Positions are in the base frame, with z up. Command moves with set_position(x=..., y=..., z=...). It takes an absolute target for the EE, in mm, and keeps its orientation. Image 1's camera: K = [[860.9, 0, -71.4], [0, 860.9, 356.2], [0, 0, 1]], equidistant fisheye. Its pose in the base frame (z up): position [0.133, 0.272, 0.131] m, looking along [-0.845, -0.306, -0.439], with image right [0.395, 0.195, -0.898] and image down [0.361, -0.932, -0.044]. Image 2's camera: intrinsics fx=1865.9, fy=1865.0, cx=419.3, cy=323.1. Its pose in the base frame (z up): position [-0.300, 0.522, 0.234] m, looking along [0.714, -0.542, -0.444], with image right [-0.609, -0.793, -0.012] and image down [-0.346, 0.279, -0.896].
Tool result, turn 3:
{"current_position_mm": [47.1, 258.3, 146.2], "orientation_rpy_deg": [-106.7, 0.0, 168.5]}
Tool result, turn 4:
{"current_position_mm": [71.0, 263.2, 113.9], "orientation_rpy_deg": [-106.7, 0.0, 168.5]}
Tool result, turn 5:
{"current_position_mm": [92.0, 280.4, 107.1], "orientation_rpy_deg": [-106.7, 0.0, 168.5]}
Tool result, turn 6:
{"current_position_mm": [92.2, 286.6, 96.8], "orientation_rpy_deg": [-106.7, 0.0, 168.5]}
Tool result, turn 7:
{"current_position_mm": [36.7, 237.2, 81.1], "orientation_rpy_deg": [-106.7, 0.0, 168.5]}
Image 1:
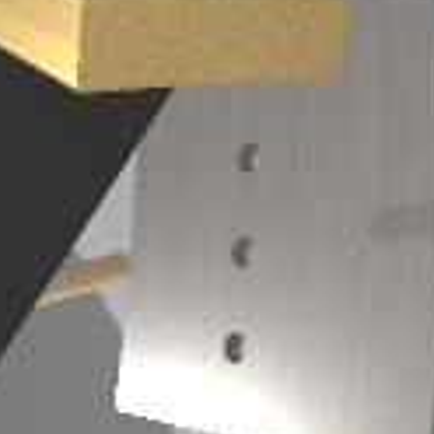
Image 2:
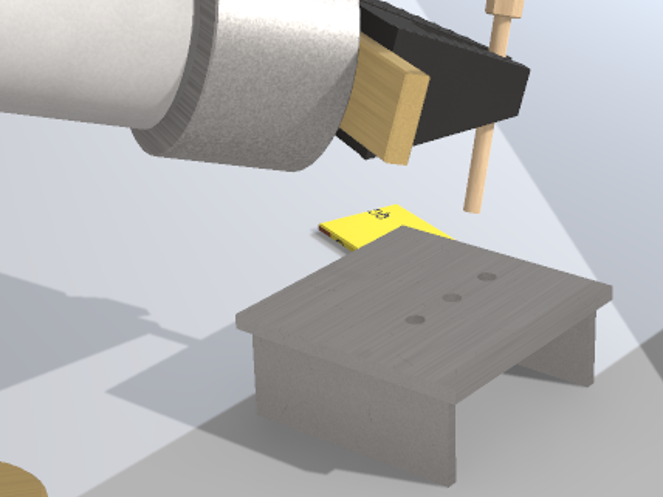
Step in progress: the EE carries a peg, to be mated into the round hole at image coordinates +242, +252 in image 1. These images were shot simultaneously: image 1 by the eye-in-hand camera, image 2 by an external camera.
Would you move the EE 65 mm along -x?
set_position(x=-28.3, y=237.2, z=81.1)
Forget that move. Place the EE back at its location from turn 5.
set_position(x=92.0, y=280.4, z=107.1)
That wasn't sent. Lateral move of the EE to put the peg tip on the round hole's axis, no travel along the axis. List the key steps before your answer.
Now at [36.7, 237.2, 81.1]
Move by [1.3, 5.3, 0.0]
x: 36.7 + 1.3 = 38.0
y: 237.2 + 5.3 = 242.5
z: 81.1 + 0.0 = 81.1
=> set_position(x=38.0, y=242.5, z=81.1)
